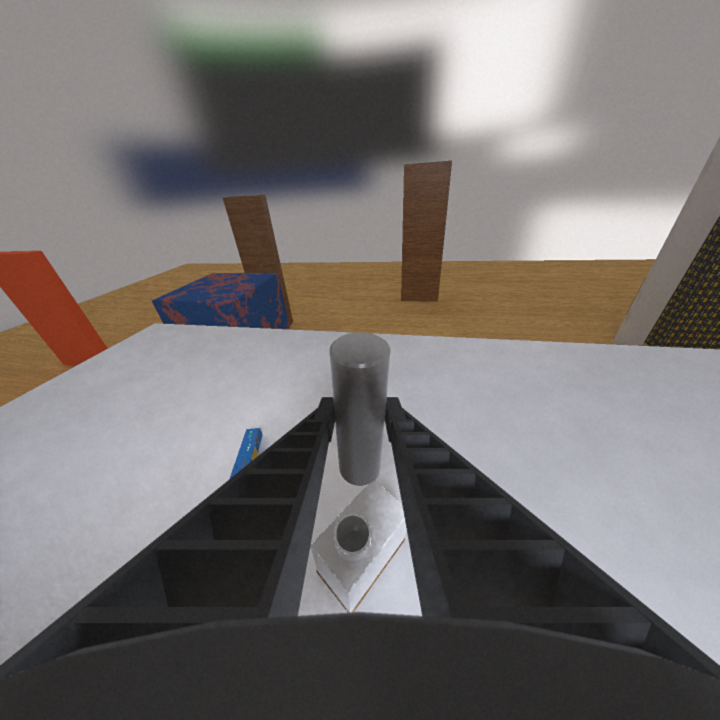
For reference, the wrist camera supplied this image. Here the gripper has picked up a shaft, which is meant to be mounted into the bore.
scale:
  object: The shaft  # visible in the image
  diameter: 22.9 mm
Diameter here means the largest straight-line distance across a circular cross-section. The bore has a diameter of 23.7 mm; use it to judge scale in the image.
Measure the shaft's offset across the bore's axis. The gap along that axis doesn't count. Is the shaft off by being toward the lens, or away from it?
Away from the lens, 1.9 mm.

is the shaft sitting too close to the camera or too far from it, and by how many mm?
too far from the camera, 1.9 mm

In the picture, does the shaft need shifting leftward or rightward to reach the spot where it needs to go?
It needs shifting leftward.
